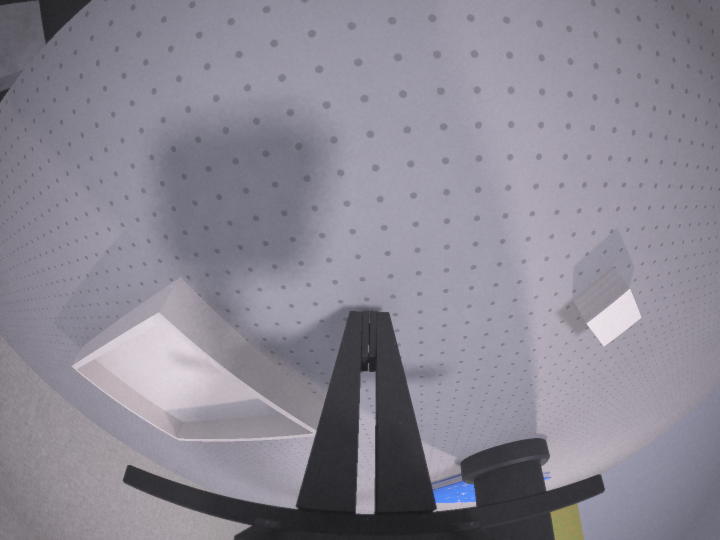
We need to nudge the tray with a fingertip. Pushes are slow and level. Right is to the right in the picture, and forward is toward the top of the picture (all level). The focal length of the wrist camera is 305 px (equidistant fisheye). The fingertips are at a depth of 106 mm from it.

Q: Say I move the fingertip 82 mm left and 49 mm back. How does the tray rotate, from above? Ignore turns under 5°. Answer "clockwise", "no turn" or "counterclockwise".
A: no turn

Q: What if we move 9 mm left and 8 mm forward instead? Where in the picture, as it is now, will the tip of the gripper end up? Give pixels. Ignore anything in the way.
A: [343, 301]
